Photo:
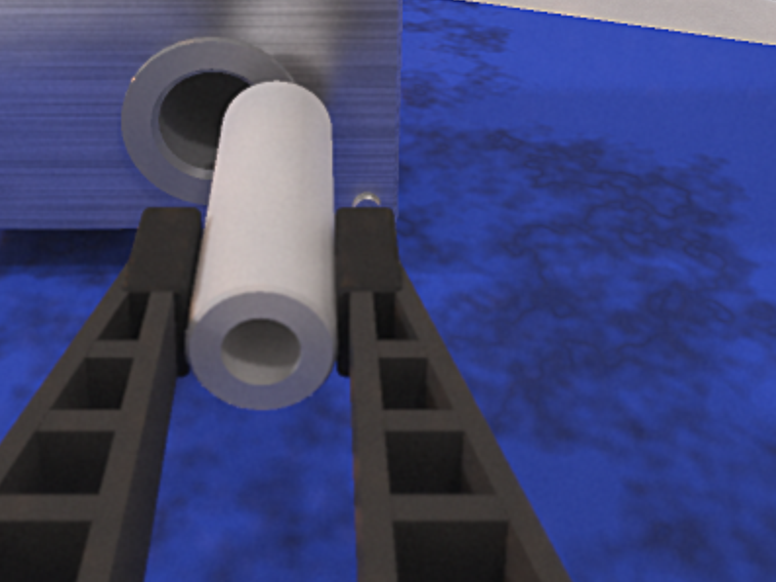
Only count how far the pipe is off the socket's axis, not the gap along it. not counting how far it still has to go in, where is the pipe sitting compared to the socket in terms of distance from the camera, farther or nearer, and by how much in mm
nearer, 3 mm
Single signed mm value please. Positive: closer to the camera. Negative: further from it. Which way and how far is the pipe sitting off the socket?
3
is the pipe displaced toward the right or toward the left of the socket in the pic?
toward the right
